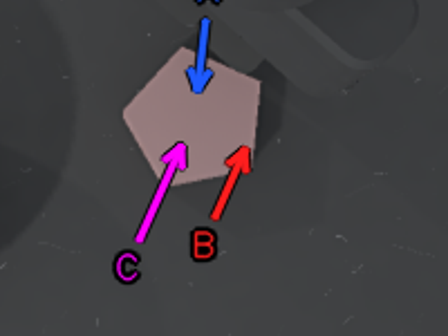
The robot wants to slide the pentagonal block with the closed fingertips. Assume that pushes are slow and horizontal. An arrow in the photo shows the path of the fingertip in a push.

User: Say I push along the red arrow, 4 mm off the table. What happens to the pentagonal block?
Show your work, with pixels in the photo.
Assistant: The push goes from (215, 217) to (244, 150).
In the photo, it goes mostly up.
The center of mass is at (194, 120).
The push's line passes right of the center of mass.
Pushing up, right of the center of mass, turns it counterclockwise.
Answer: It slides, and turns counterclockwise by about 35° (seen from above).
